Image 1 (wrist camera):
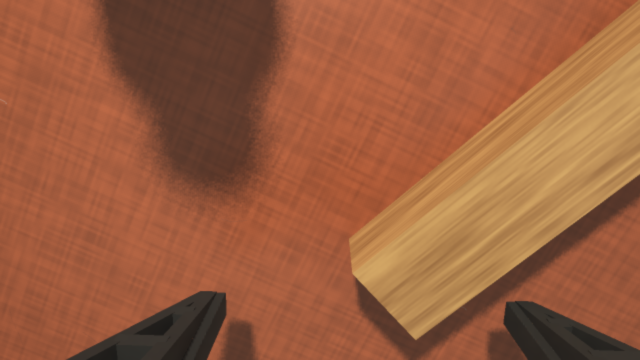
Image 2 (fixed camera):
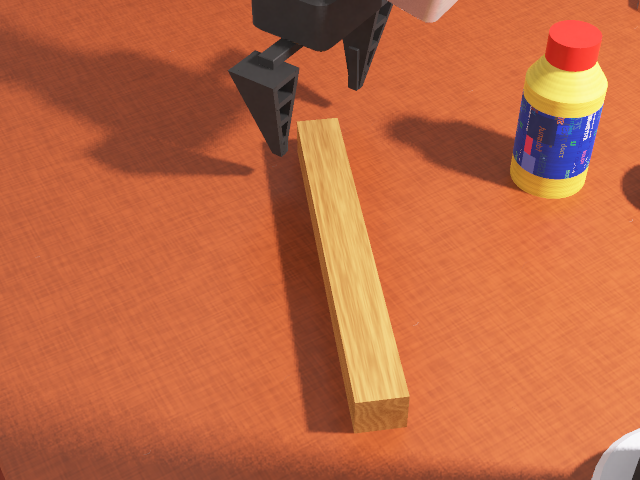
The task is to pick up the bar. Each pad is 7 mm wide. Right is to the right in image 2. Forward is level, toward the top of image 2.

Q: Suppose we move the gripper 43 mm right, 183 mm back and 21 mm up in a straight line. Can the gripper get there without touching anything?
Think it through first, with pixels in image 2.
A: Path of the gripper's tip: [319, 118] to [411, 319]
Height above the table: 21 mm to 42 mm
Nothing is in the way.
Answer: Yes
